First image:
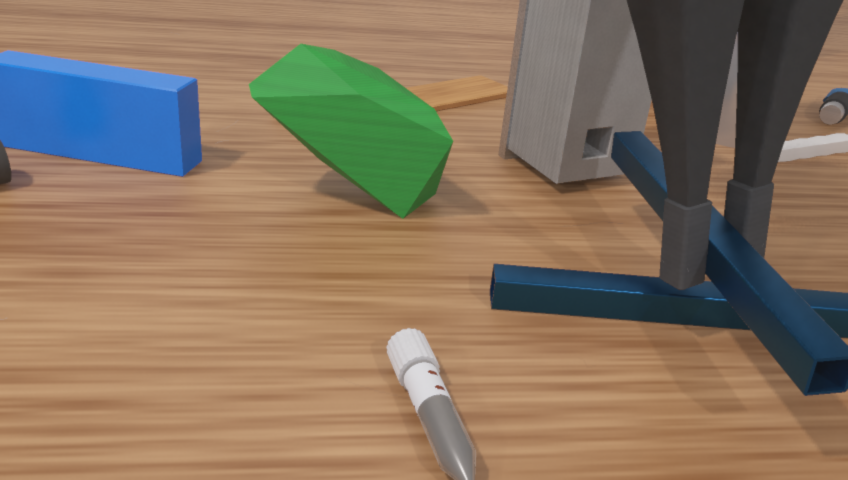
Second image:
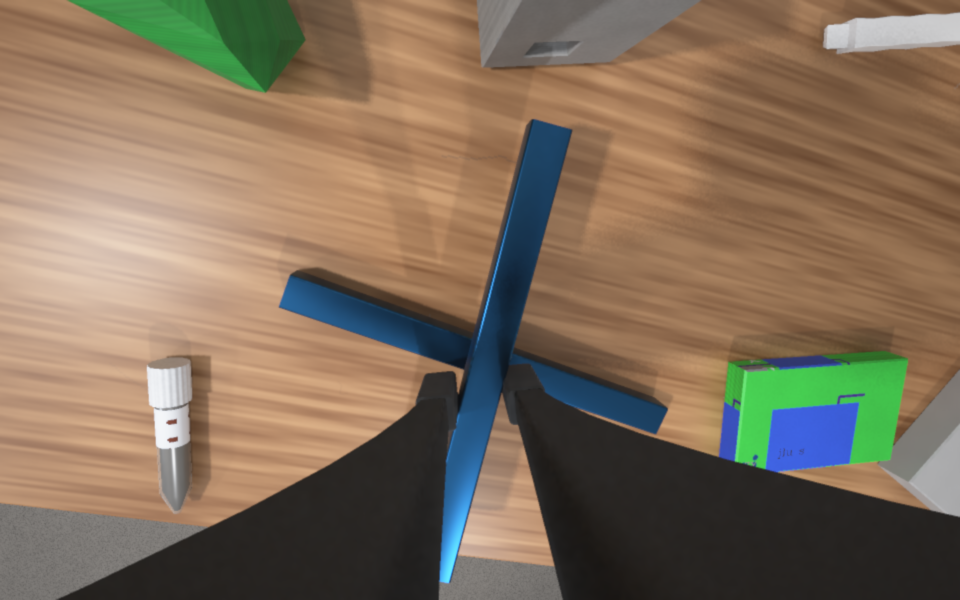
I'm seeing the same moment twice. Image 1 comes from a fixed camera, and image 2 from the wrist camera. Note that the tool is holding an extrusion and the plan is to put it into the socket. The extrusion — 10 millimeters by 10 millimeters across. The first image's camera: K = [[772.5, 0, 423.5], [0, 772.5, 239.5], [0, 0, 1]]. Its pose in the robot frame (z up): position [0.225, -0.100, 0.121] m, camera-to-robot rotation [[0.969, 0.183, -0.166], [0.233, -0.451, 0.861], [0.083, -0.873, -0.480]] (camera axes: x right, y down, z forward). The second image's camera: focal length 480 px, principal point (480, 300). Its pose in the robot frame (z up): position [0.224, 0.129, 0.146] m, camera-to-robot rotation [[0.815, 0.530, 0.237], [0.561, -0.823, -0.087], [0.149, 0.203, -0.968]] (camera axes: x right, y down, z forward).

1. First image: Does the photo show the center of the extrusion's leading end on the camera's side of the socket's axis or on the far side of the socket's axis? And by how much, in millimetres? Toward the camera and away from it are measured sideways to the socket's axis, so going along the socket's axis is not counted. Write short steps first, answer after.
The first image: tip at (626, 144), socket at (598, 143)
The second image: tip at (548, 127), socket at (552, 49)
Let g be the gap along the axis, d the offset away from the first image's camera, and s the offset downward in the first image
s ≈ -4.6 mm
In the first image it looks 8.5 mm out along the axis: 0.7 g + 0.71 d + 0.01 s = 8.5
In the second image it looks 16.7 mm out along the axis: 0.97 g + 0.18 d + 0.17 s = 16.7
Solving: g = 19.3 mm, d = -7.0 mm
Answer: 7.0 mm to the camera's side
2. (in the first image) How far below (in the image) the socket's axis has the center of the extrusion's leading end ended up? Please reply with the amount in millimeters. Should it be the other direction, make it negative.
-4.6
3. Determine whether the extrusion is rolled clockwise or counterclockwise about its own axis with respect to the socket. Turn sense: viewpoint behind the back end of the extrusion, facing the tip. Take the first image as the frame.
Counterclockwise
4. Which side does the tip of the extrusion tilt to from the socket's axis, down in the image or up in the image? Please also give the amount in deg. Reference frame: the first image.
9° up
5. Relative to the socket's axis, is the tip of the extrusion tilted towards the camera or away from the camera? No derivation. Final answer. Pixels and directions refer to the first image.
Away
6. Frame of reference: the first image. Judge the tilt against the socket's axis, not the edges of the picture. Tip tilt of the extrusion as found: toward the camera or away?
As found, the tip is tilted 16° away from the camera.
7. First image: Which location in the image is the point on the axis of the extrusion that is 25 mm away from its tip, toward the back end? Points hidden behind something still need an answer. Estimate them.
(653, 175)
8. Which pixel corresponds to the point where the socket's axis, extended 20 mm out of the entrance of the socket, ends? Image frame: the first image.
(632, 163)
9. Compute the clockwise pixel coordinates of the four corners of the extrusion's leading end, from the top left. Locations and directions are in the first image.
(614, 132), (641, 130), (638, 157), (610, 158)
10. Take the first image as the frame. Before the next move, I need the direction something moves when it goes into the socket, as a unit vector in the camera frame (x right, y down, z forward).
[-0.43, -0.47, 0.77]
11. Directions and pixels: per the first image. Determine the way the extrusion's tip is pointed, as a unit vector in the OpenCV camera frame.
[-0.12, -0.50, 0.86]
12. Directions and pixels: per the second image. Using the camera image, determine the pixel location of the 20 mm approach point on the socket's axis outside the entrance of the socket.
(555, 133)
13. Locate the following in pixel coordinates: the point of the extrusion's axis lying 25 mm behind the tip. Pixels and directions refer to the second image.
(522, 228)
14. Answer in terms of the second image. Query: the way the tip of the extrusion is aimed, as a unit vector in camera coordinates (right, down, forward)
[0.24, -0.95, -0.17]
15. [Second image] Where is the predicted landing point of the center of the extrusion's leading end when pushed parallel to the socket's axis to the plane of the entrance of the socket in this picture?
(544, 40)
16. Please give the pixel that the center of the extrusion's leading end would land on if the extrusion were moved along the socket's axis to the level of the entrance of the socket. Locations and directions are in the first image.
(592, 125)
